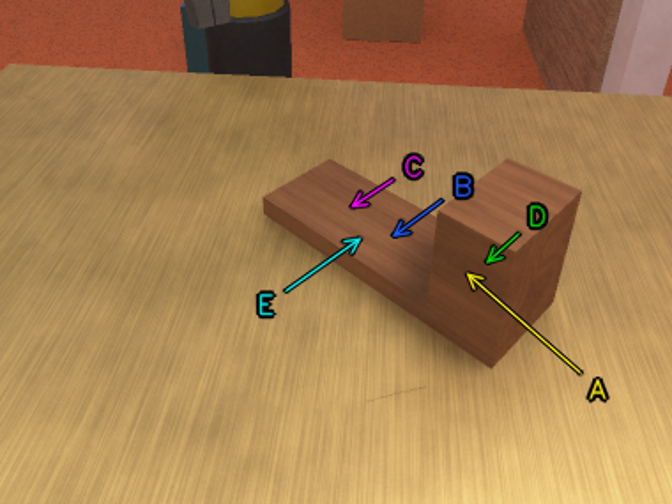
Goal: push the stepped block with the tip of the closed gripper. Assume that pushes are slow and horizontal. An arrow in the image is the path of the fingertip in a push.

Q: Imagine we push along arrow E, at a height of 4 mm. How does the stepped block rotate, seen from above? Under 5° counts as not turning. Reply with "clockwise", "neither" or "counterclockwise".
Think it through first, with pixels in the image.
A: The push goes from [285, 291] to [359, 239].
In the image, it goes mostly right.
The center of mass is at [446, 247]. Projected to the push's height, it's at [442, 277].
The push's line passes above the center of mass.
Pushing right, above the center of mass, turns it clockwise.
Answer: clockwise
